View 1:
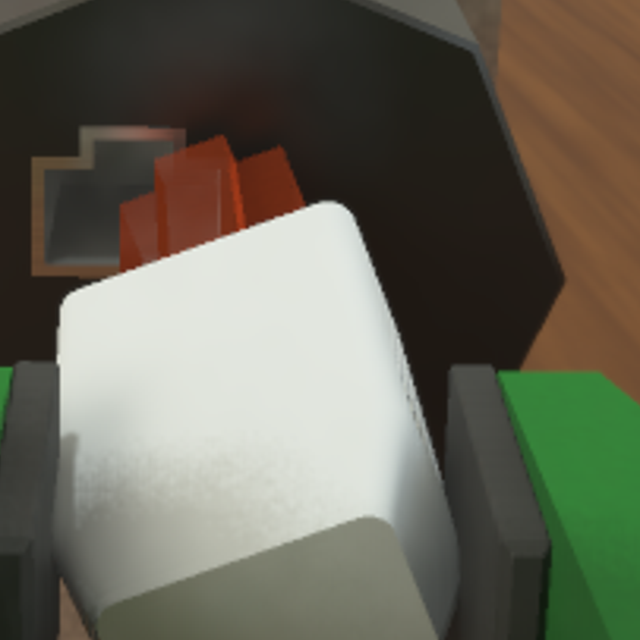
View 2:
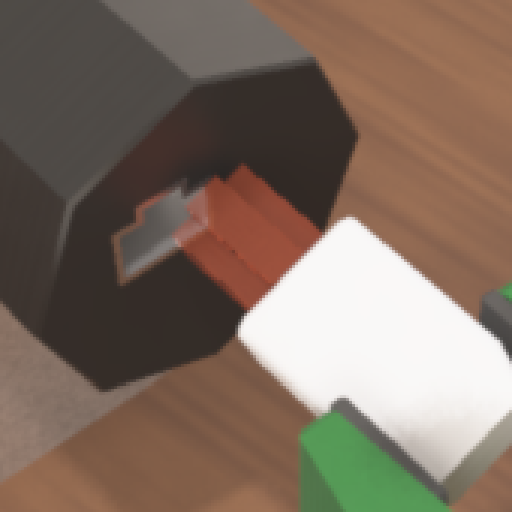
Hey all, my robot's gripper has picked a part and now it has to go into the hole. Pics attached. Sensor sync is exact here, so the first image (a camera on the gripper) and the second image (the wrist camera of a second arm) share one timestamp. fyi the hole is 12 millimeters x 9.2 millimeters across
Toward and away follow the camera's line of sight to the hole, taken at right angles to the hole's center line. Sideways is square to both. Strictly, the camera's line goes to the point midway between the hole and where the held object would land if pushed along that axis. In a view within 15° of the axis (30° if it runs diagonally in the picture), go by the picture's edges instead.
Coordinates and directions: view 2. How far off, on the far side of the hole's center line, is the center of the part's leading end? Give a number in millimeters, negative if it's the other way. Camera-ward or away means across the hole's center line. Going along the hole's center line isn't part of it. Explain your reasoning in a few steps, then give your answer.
View 2: tip at (214, 210), hole at (164, 231)
View 1: tip at (217, 215), hole at (132, 217)
Let g be the gap along the axis, d the offset away from view 2's camera, and s the offset downward in view 2
s ≈ -5.6 mm
In view 2 it looks 2.4 mm out along the axis: 0.83 g + 0.55 d + 0.01 s = 2.4
In view 1 it looks -0.6 mm out along the axis: 0.38 g + 0.8 d + 0.46 s = -0.6
Solving: g = 1.9 mm, d = 1.6 mm
Final answer: 1.6

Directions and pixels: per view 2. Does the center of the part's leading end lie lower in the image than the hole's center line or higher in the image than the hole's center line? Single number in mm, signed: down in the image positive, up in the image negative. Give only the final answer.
-5.6

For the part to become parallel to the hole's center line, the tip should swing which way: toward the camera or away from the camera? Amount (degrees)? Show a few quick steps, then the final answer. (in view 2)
Tip at (214, 210)
30 mm back along its center line: (396, 371)
If it were straight, that would be at (388, 369)
The difference has a component of 7.4 px away from the camera
At about 3.9 px/mm, that's 7.4 / 3.9 = 1.9 mm
Its rear end leans asin(1.9 / 30) = 4° that way, so its tip points toward the camera
Final answer: 4° away

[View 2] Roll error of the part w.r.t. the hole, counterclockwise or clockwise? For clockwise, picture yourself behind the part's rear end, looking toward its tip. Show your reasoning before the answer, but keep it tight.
Across its tip, its midline runs from (178, 246) to (249, 174)
Matched to the hole, that would run from (175, 236) to (251, 185)
So it's rolled about 21° counterclockwise
Final answer: counterclockwise
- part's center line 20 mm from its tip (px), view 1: (235, 366)
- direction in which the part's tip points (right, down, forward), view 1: [-0.07, -0.30, 0.95]
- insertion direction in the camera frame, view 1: [-0.03, -0.25, 0.97]
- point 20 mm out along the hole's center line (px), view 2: (277, 336)
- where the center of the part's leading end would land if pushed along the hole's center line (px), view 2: (203, 201)
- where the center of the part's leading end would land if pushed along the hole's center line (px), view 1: (216, 204)

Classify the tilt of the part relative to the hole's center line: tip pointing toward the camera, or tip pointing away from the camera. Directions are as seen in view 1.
toward

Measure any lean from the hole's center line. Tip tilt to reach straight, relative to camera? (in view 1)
3° away from the camera.
